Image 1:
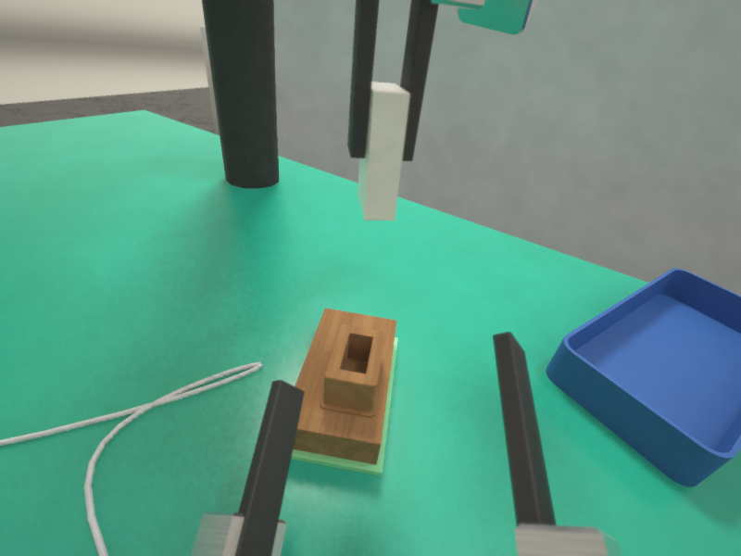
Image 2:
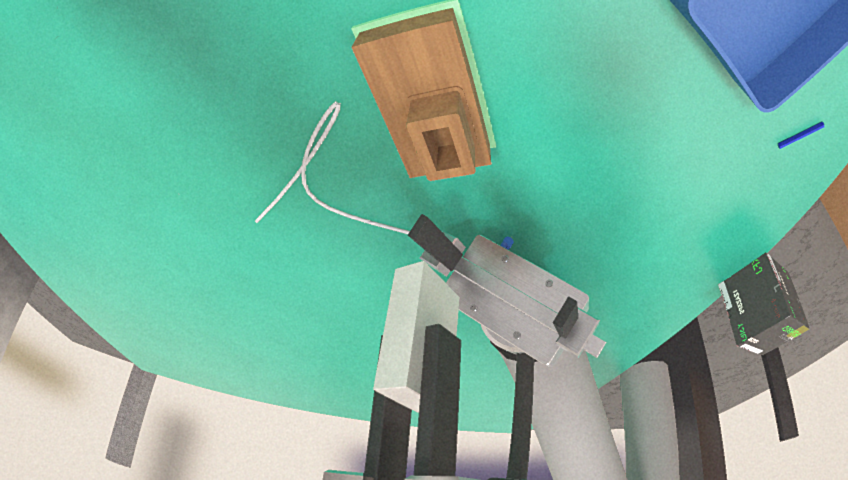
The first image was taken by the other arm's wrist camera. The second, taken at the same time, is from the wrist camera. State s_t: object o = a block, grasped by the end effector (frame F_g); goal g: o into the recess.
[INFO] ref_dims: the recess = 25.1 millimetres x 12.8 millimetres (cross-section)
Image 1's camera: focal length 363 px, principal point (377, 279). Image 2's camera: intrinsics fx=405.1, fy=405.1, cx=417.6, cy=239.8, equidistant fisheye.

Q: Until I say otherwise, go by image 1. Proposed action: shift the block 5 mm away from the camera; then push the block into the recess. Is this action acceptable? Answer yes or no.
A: No. That move goes the wrong way. Turn the block 16° clockwise, as seen from its tail end. Move the block 5 mm toward the camera. Then push it straight in.
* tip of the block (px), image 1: (374, 207)
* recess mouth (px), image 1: (357, 352)
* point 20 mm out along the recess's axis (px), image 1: (360, 323)
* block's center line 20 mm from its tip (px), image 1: (379, 155)
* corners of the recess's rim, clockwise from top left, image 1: (349, 332), (373, 337), (366, 374), (339, 369)
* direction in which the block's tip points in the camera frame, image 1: [-0.09, 0.83, 0.56]
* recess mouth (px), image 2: (442, 150)
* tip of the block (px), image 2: (428, 283)
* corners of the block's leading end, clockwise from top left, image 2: (395, 268), (424, 260), (459, 296), (432, 302)
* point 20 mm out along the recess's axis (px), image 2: (440, 178)
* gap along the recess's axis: 77 mm
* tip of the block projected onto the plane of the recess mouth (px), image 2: (439, 142)
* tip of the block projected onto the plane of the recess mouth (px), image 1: (358, 345)
